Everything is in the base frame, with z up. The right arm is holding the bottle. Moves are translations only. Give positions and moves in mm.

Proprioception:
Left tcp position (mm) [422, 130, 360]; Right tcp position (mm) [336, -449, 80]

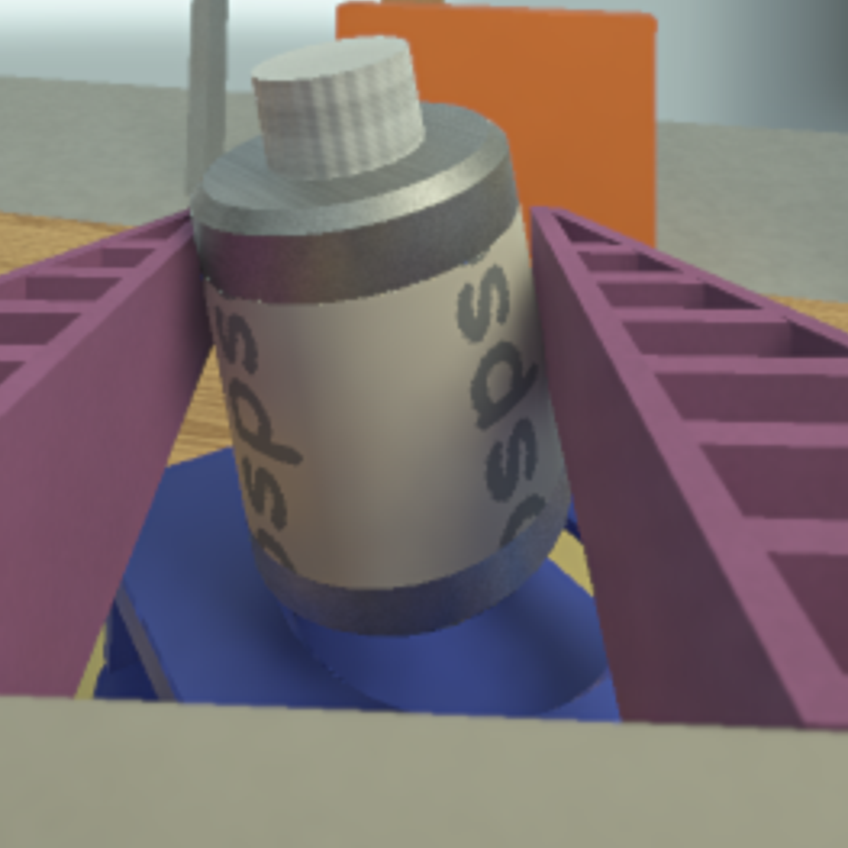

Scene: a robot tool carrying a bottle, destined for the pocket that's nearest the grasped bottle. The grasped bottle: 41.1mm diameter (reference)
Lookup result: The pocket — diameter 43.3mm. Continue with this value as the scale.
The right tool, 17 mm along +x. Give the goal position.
[353, -449, 80]

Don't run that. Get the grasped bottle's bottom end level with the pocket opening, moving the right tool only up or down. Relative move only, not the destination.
[0, 0, -8]
